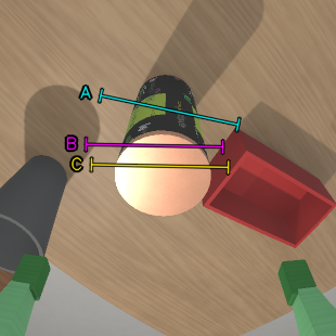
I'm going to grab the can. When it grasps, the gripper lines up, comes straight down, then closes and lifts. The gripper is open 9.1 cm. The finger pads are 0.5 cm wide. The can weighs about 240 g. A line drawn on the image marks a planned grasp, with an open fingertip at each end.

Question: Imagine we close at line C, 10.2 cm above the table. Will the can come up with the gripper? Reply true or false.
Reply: true
